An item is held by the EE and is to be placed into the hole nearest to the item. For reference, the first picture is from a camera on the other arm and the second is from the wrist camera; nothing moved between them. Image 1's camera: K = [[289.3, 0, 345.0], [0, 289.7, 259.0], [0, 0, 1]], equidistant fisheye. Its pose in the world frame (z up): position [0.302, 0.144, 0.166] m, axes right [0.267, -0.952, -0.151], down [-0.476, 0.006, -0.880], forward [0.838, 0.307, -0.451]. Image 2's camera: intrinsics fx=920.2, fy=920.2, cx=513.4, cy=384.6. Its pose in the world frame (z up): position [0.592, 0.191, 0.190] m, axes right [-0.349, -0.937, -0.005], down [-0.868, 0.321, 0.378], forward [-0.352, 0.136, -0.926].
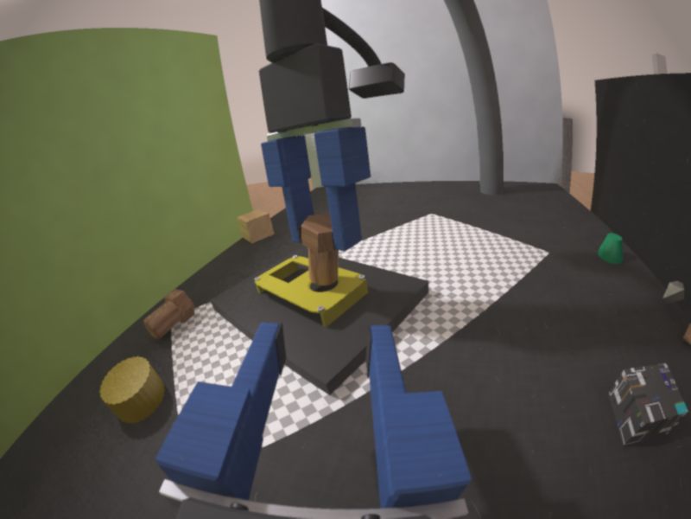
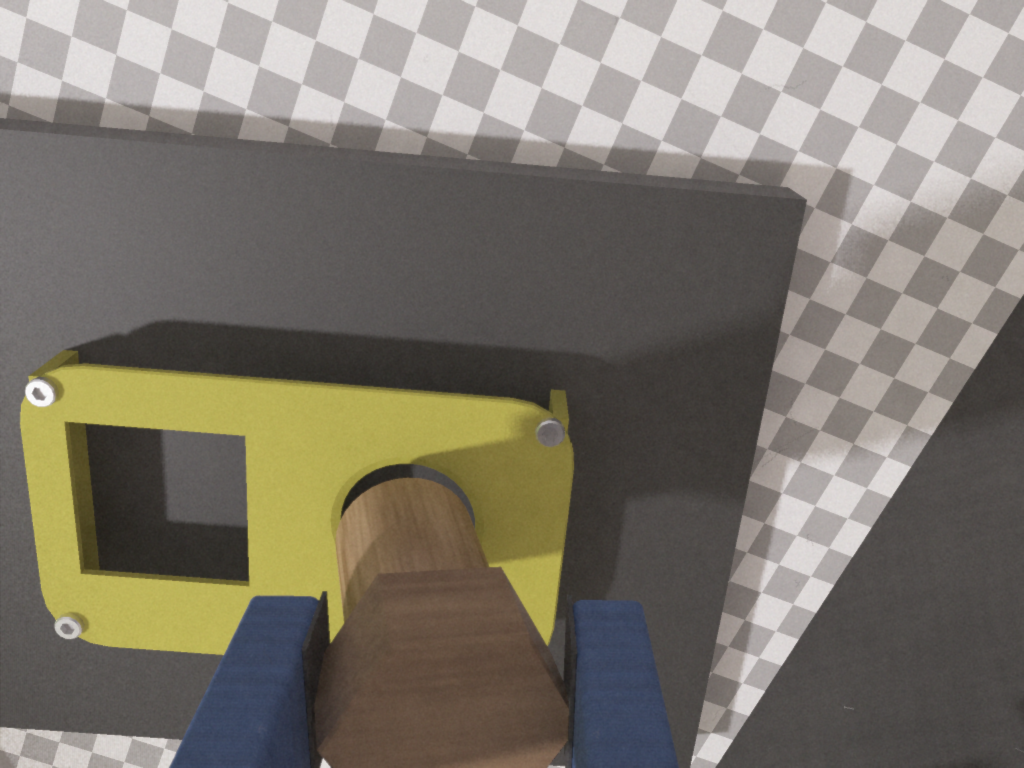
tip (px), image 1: (323, 277)
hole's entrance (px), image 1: (323, 283)
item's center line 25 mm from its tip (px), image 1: (323, 255)
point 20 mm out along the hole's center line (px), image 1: (319, 264)
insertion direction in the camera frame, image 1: [0.15, 0.88, 0.45]
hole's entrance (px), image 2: (407, 526)
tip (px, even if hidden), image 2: (403, 534)
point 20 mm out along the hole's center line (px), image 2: (395, 583)
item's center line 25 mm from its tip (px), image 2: (422, 608)
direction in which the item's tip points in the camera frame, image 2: [-0.23, -0.36, 0.90]
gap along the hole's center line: 5.2 mm
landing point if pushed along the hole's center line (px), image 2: (406, 520)
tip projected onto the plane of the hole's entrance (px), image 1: (324, 282)

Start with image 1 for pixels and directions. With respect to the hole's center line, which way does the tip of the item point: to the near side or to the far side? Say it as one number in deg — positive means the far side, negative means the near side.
10

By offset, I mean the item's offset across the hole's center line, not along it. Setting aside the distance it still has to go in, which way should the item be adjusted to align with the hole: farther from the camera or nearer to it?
Nearer

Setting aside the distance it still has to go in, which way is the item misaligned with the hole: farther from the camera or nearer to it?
Farther

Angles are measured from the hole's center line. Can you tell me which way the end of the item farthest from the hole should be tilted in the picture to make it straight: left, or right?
Left

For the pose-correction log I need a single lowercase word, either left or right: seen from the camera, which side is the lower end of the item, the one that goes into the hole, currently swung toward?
left

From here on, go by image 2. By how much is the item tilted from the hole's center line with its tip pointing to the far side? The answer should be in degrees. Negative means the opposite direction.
4

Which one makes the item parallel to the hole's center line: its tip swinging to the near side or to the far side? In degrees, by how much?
4° to the near side
